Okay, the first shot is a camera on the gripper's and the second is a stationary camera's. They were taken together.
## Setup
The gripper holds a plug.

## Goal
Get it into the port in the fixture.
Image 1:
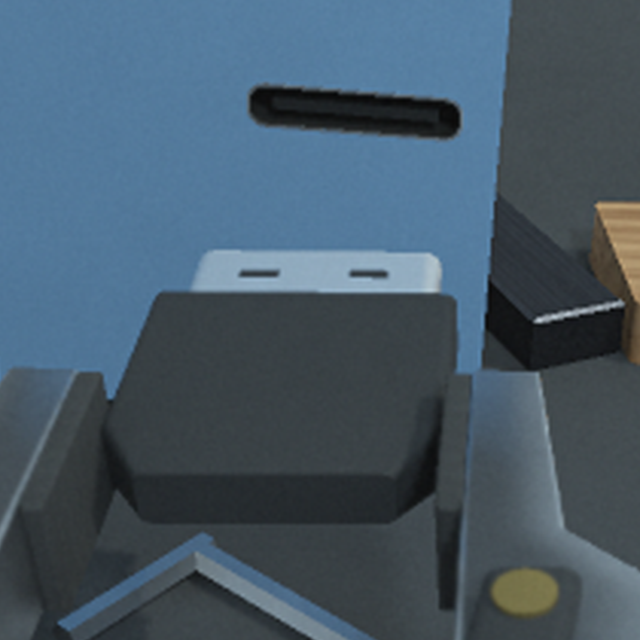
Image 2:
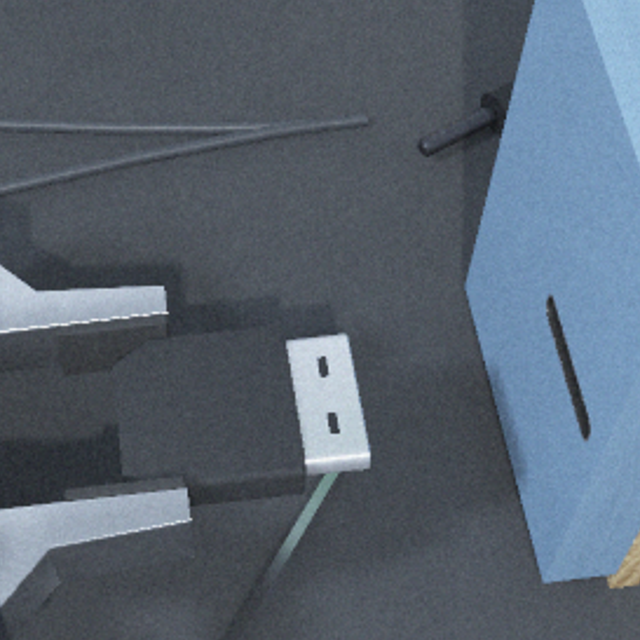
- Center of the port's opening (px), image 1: [355, 112]
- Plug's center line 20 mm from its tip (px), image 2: [233, 413]
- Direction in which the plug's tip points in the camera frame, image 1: [-0.04, -0.57, 0.82]
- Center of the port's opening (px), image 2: [567, 366]
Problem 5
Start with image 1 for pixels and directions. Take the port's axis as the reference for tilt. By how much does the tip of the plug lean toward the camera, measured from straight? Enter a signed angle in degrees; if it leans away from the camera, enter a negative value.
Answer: 2°
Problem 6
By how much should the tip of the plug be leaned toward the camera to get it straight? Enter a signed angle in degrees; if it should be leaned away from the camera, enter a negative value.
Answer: -2°
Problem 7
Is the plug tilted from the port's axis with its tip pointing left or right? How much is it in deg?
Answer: Right, 1 degree
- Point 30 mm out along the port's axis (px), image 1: [336, 222]
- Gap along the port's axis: 33 mm
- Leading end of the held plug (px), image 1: [321, 269]
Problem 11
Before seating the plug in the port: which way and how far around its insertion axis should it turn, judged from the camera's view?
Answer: clockwise 5°
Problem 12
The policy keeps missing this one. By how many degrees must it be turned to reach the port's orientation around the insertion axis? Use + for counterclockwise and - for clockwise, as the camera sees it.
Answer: -5°
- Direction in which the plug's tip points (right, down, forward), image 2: [0.99, -0.11, -0.04]
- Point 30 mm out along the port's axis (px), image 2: [378, 390]
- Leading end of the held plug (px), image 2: [358, 399]
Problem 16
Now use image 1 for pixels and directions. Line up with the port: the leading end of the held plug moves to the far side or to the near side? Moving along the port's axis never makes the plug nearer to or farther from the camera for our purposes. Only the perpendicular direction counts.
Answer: Near side
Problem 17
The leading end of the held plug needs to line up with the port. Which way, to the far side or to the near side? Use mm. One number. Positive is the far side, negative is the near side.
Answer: -4
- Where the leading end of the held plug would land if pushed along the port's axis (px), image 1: [345, 144]
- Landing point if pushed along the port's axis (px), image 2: [560, 374]
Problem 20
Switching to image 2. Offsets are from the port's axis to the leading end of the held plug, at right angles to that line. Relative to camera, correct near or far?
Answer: Near
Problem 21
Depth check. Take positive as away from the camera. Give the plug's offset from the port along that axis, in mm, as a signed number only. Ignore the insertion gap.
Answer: +4
